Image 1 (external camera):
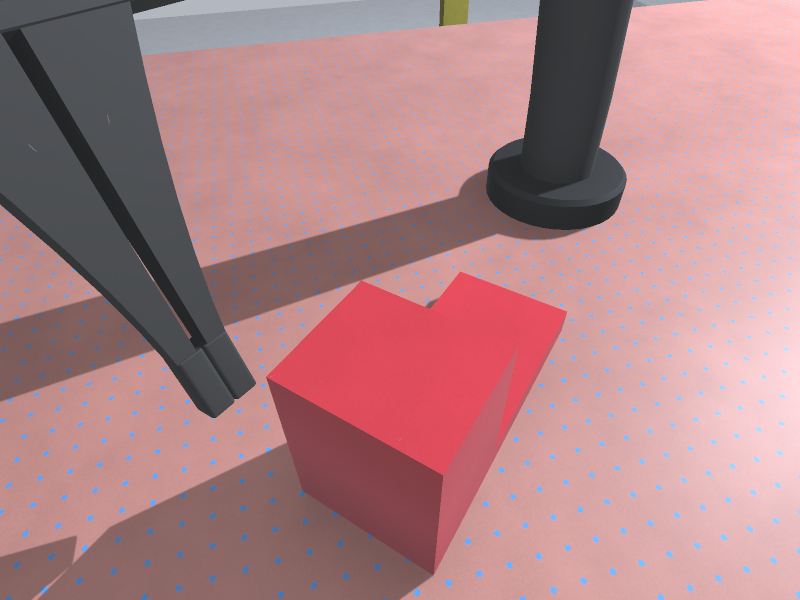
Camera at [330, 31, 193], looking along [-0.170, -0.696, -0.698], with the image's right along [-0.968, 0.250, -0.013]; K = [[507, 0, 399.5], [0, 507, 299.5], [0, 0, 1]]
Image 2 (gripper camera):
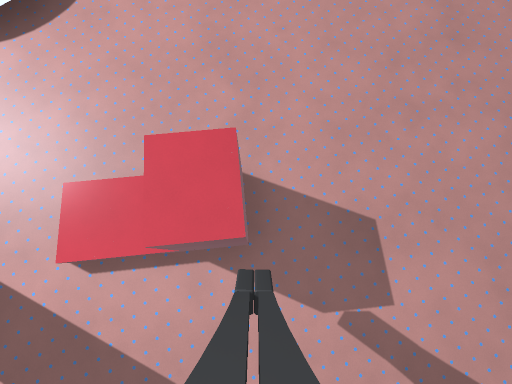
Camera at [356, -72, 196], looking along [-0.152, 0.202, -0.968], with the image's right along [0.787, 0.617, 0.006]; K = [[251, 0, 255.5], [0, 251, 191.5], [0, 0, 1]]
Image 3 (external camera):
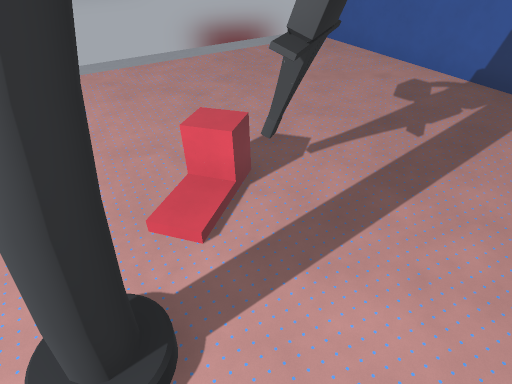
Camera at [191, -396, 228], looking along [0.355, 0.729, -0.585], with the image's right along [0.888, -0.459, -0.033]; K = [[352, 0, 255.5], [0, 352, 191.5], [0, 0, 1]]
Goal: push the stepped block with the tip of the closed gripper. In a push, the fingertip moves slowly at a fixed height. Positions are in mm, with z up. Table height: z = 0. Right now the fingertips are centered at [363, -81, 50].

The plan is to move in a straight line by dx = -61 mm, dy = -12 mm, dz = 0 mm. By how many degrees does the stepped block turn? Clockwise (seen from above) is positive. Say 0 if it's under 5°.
8
